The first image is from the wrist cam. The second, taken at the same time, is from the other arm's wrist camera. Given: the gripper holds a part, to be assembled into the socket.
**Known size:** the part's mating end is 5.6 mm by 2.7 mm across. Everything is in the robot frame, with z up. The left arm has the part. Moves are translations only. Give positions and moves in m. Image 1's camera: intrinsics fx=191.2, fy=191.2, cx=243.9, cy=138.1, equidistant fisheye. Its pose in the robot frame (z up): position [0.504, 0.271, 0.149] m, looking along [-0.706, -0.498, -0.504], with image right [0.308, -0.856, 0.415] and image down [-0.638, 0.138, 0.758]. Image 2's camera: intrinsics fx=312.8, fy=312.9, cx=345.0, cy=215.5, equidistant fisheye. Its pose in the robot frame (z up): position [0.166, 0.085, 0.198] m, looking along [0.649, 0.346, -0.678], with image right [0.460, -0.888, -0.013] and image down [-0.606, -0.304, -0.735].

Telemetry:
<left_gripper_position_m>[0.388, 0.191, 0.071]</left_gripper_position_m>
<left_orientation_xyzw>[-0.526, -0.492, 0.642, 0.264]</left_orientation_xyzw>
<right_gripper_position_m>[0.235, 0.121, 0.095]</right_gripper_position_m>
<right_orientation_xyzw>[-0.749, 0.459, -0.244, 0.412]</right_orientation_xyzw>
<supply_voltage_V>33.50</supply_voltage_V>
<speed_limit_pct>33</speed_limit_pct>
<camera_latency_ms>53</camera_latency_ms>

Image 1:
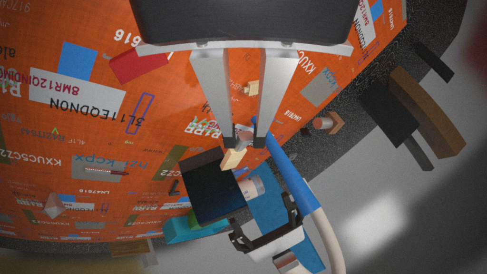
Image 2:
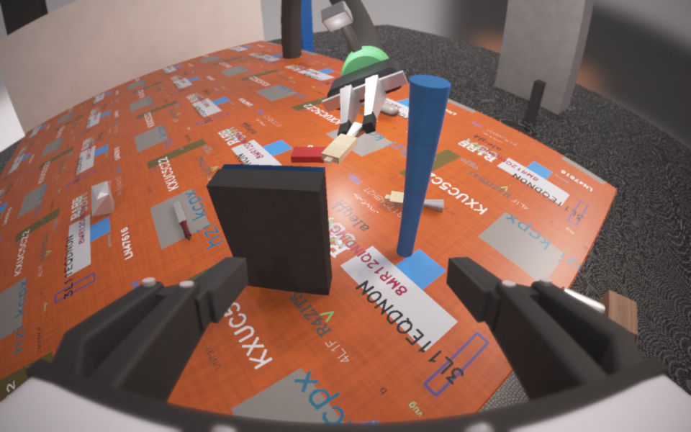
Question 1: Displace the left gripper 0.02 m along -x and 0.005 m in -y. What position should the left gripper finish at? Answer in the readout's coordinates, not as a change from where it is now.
[0.368, 0.186, 0.071]
